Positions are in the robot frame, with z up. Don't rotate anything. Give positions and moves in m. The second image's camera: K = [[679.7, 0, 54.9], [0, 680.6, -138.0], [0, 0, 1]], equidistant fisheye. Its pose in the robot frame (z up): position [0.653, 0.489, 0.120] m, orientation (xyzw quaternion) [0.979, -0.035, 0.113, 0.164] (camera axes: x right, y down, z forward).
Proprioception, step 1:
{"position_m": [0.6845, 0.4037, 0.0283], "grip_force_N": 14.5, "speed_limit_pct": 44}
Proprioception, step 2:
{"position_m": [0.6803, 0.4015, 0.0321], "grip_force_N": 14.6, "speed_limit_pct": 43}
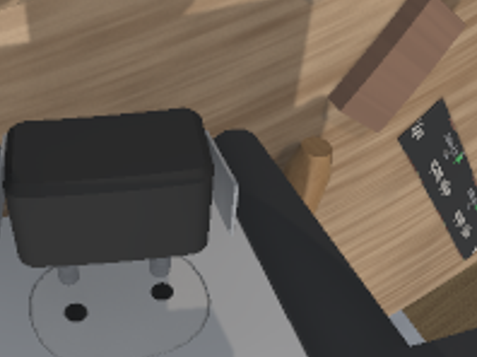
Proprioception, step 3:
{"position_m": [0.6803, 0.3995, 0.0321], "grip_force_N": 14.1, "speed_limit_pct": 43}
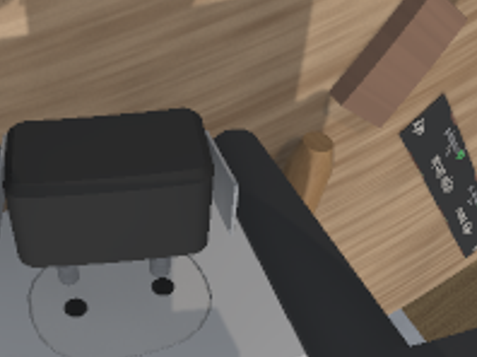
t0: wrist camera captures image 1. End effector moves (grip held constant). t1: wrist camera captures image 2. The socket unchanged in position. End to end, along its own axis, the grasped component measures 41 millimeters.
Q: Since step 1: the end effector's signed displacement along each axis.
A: [-0.0042, -0.0042, 0.0038]
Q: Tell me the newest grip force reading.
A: 14.1 N
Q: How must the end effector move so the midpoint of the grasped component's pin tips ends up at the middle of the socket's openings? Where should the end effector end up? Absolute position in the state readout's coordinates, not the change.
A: [0.6804, 0.3961, 0.0360]
